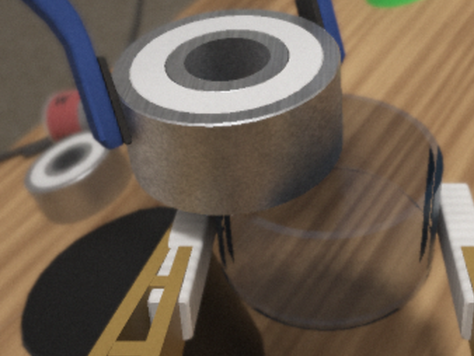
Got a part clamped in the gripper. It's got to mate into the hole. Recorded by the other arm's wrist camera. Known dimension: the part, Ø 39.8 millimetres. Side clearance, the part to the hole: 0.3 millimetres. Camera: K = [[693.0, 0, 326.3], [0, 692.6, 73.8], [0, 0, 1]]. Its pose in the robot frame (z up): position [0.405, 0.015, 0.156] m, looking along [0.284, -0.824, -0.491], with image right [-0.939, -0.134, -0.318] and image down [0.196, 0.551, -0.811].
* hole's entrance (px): (326, 155)
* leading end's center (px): (238, 142)
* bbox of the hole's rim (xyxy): [218, 97, 434, 231]
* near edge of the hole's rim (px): (336, 231)
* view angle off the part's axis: 53°
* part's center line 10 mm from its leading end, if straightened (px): (234, 97)
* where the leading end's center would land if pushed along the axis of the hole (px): (238, 149)
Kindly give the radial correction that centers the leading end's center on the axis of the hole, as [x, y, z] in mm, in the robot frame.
[-16.0, -0.5, -5.3]
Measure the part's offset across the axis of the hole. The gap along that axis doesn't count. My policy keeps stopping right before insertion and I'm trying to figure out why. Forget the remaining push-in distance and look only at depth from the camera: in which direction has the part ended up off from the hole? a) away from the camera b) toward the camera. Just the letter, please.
a
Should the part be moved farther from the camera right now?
No
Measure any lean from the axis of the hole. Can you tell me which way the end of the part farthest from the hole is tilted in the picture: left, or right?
Left
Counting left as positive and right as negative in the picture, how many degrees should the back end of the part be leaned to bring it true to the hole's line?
-2°
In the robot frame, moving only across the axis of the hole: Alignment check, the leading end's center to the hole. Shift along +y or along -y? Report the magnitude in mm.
0.5 mm -y
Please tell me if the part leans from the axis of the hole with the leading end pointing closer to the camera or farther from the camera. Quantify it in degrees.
0°
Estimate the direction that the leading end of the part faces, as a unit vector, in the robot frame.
[0.28, 0.03, -0.96]
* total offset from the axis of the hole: 16.9 mm
